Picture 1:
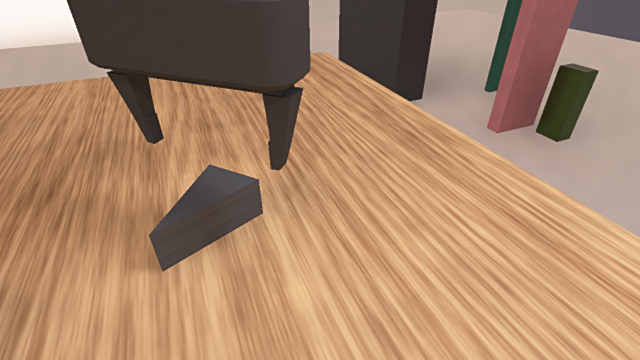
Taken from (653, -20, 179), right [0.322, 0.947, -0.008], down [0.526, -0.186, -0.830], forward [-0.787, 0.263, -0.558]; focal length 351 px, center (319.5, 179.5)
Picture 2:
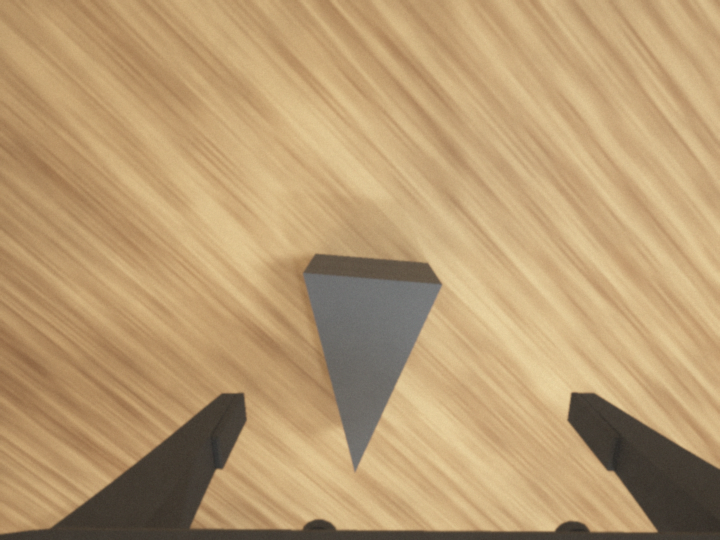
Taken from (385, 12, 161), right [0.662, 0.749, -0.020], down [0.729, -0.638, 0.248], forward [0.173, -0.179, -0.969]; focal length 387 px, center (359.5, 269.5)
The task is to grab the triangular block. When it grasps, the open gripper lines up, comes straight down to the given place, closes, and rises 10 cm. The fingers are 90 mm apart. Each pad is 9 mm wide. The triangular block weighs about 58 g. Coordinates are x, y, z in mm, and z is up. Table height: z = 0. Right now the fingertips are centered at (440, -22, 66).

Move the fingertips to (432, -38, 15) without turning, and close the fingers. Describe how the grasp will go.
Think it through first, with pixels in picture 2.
Open fingertips: (243, 343) and (463, 342)
Their height above the table: 15 mm
Way in: clear.
The fingers overlap it by 18 mm from their tips.
Width at the pads: 30 mm
Once gripped, the pads press on it about 15° from head-on.
Weight: about 58 g
Center of mass: (366, 331), 5 mm horizontally from the middle of where it's gripped
The pads can hold that.
Answer: It's held firmly, and lifts cleanly.

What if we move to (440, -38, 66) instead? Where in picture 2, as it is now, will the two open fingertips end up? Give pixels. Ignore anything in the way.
(207, 437) and (520, 438)

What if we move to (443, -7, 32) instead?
(309, 333) and (560, 332)

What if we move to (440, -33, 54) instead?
(234, 402) and (519, 402)
